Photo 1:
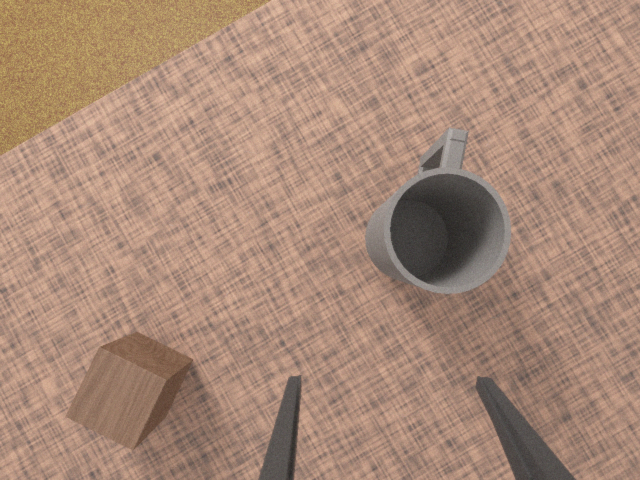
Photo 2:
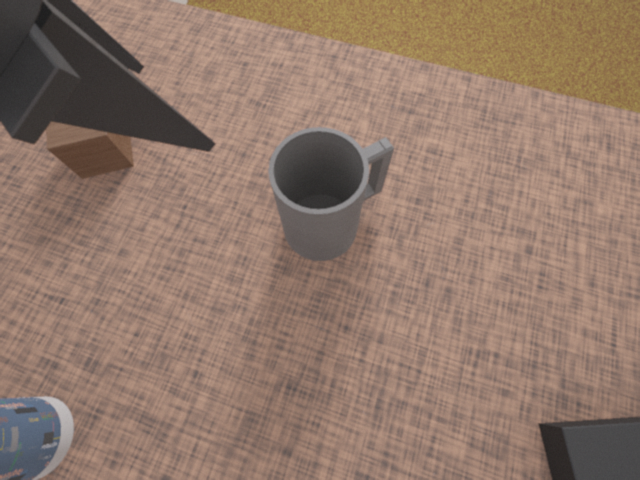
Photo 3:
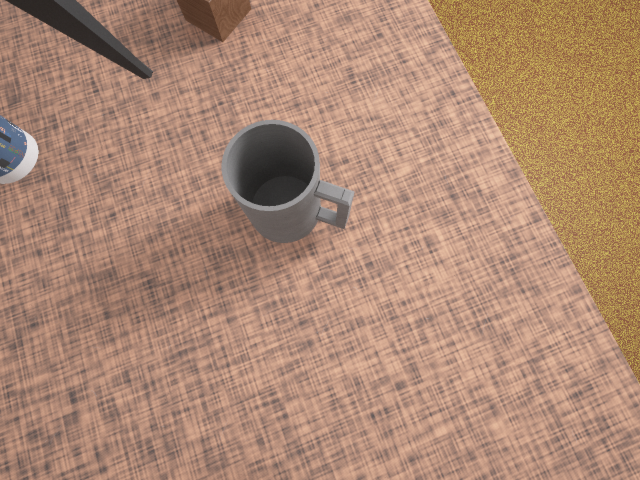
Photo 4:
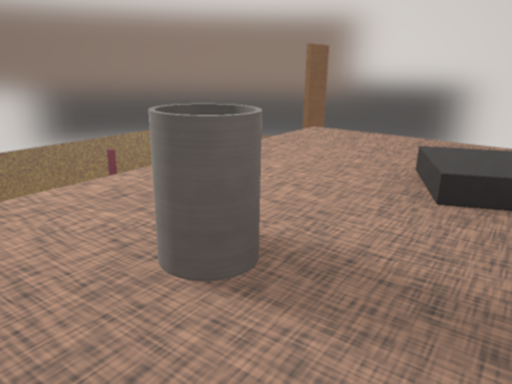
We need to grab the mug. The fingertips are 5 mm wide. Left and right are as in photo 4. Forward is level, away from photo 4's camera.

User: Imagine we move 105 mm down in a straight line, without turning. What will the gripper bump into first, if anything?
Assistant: Nothing
